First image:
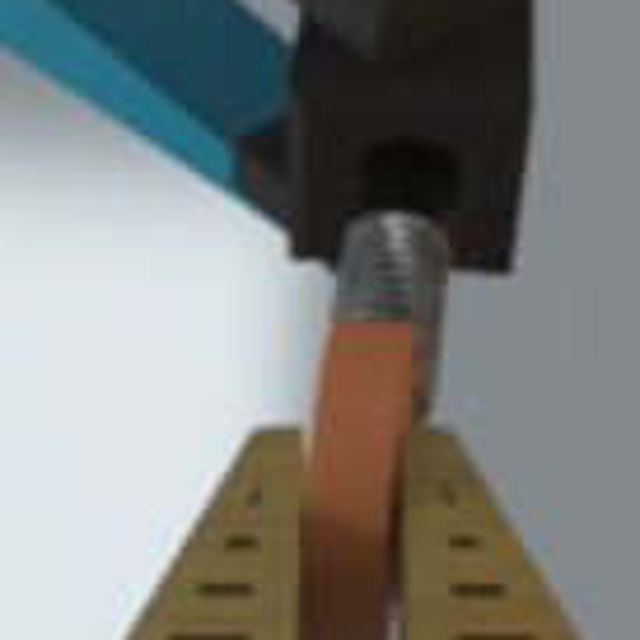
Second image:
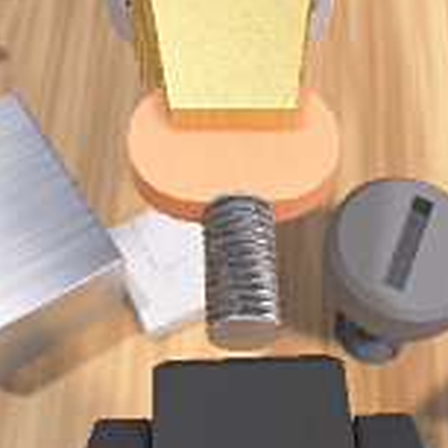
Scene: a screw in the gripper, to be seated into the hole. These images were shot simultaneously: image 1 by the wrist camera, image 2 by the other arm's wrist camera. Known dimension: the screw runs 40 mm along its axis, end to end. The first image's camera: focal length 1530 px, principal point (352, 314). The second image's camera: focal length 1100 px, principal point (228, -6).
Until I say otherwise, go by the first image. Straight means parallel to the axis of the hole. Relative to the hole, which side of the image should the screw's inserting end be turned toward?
Left
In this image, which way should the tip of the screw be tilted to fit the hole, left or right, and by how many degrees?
Left, 2 degrees
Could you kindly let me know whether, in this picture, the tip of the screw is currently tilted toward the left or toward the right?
The tip is tilted toward the right.
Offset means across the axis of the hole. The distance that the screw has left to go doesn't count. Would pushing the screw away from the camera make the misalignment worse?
Yes
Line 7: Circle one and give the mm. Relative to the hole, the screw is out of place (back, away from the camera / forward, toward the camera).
Back, away from the camera, 1.5 mm
